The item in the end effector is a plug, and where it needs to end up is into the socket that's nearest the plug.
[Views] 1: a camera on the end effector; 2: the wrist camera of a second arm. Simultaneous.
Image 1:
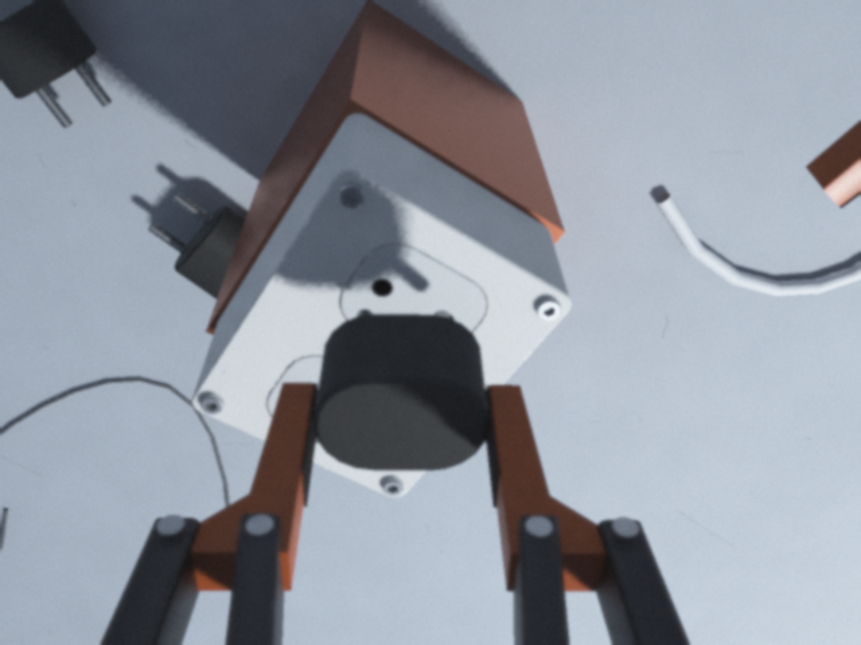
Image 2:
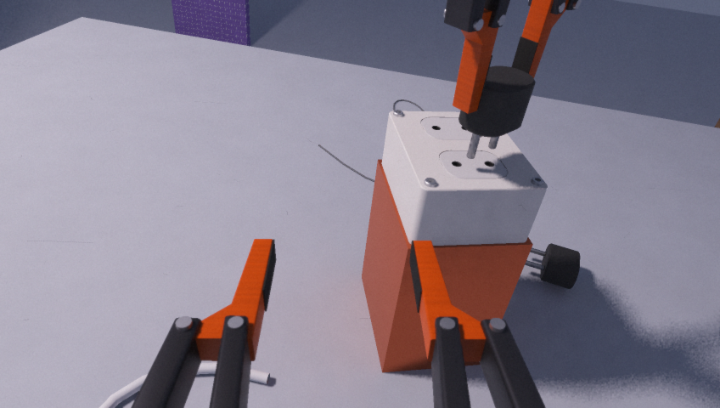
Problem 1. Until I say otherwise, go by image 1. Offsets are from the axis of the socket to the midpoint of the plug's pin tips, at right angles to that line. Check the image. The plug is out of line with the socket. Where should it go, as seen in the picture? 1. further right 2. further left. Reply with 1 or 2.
1

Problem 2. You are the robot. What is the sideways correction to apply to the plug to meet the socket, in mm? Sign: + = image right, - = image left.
+2.6 mm

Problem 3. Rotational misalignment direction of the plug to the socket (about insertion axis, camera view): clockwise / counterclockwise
counterclockwise

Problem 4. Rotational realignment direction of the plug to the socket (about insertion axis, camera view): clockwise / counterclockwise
clockwise

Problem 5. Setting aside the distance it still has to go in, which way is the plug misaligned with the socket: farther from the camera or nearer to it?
Nearer

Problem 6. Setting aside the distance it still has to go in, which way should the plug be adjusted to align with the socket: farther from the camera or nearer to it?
Farther
